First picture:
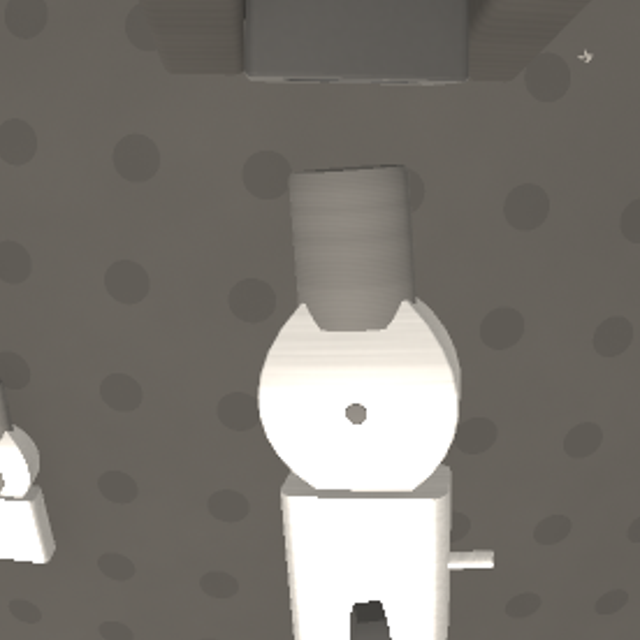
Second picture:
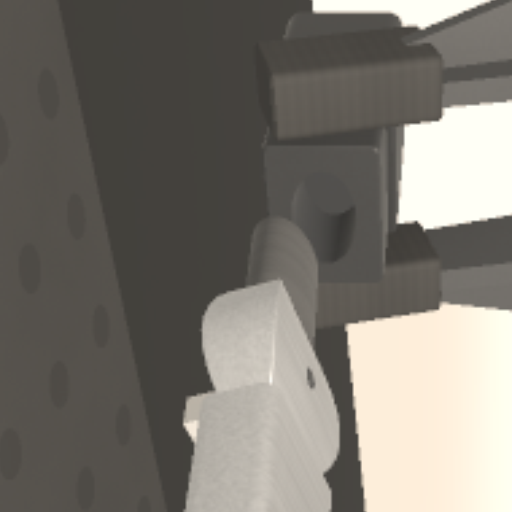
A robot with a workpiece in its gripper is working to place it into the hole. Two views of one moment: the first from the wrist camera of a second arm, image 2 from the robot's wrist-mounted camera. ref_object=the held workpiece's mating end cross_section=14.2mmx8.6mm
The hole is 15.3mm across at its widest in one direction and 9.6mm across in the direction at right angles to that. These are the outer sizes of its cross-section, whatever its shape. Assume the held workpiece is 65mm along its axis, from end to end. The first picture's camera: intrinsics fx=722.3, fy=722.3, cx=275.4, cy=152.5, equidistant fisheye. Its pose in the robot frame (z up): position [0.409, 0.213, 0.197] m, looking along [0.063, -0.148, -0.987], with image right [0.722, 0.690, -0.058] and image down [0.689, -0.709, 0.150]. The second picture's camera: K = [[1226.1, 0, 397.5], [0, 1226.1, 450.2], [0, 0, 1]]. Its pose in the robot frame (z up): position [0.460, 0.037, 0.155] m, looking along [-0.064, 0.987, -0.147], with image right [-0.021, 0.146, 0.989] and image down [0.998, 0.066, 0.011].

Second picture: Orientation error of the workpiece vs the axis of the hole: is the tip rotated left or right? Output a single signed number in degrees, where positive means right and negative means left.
-4

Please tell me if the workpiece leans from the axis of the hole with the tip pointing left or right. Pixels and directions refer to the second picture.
Left

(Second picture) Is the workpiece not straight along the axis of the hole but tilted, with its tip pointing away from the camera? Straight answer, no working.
No

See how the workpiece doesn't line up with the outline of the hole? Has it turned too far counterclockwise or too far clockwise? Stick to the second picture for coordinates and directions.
counterclockwise

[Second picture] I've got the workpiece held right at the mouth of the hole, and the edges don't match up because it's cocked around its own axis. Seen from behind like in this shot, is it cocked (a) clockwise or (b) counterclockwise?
b

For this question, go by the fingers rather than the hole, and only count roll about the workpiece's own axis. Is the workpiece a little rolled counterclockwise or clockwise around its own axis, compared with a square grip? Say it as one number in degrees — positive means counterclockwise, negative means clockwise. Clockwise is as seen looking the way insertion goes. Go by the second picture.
16

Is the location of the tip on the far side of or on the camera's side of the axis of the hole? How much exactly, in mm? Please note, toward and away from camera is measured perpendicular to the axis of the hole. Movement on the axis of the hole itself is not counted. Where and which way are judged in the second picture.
Far side, 1.5 mm

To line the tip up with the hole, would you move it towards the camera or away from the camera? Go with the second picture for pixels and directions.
Towards

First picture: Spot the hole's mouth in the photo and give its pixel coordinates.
[350, 81]

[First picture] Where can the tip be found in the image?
[347, 168]

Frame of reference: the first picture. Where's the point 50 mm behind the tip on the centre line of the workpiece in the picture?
[369, 545]

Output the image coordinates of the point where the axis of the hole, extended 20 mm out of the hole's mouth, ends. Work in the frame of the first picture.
[346, 260]

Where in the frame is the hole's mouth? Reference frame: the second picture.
[324, 218]

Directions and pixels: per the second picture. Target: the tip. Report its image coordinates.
[285, 255]

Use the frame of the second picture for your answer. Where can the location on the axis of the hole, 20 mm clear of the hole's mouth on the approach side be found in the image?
[311, 289]

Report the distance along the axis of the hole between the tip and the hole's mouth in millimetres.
10.1 mm

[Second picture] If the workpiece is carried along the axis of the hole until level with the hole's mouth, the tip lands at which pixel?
[292, 220]

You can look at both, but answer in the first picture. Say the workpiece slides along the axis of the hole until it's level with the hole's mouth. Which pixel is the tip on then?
[349, 82]
